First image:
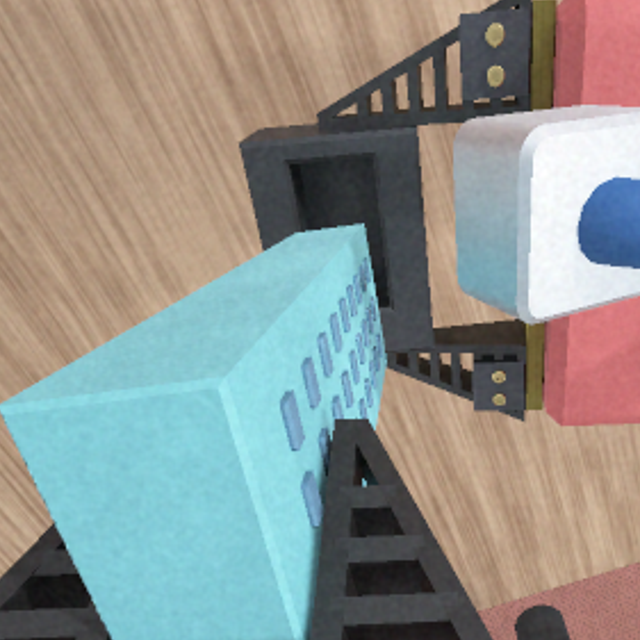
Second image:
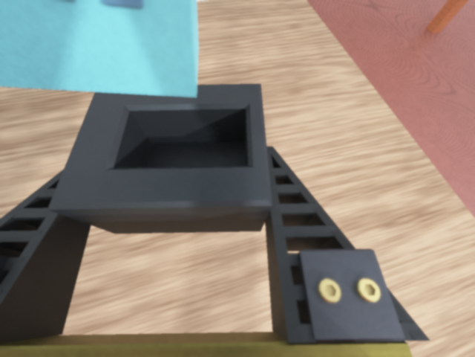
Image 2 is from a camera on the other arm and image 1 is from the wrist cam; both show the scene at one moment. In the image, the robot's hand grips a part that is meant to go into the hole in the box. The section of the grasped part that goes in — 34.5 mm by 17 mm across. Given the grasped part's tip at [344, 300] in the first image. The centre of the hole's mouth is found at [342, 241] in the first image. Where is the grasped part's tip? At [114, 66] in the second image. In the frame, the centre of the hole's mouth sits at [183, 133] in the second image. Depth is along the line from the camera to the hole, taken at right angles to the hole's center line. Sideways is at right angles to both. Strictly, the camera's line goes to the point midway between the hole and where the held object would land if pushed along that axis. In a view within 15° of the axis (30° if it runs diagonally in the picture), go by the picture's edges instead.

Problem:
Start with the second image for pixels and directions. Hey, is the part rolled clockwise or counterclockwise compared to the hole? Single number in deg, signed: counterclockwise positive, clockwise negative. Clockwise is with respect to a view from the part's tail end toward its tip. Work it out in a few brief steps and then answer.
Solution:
Across its tip, its midline runs from [24, 59] to [195, 71]
Matched to the hole, that would run from [25, 57] to [194, 74]
So it's rolled about 3° counterclockwise
Answer: 3

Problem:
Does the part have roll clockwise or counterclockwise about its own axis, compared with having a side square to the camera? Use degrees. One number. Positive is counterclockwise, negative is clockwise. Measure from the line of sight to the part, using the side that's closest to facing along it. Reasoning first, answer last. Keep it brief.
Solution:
Across its tip, its midline runs from [24, 59] to [195, 71]
Square to the camera, that would run from [18, 84] to [189, 51]
So it's rolled about 25° clockwise
Answer: -25

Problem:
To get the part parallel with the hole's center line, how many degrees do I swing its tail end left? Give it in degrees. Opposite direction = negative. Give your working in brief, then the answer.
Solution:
Tip at [114, 66]
10 mm back along its center line: [90, 9]
If it were straight, that would be at [81, 10]
The difference has a component of 8.4 px right
At about 6.38 px/mm, that's 8.4 / 6.38 = 1.3 mm
Its tail end leans asin(1.3 / 10) = 7° that way, so its tip points left
Answer: 7

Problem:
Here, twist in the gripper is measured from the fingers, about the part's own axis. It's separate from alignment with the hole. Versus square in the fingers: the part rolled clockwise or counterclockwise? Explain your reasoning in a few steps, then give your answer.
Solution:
Across its tip, its midline runs from [24, 59] to [195, 71]
Square in the fingers, that would run from [27, 55] to [194, 76]
So it's rolled about 5° counterclockwise
Answer: Counterclockwise
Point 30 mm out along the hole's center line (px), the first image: [334, 273]
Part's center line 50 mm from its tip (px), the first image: [316, 350]
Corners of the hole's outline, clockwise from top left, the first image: [288, 165], [372, 157], [390, 308], [316, 314]
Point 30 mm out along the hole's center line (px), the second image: [142, 27]
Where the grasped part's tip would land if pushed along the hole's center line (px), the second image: [154, 134]
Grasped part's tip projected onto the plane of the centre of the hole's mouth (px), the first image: [348, 273]

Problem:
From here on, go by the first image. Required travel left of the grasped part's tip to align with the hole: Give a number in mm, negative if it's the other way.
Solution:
3.5

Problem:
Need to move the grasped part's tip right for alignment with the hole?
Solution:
No
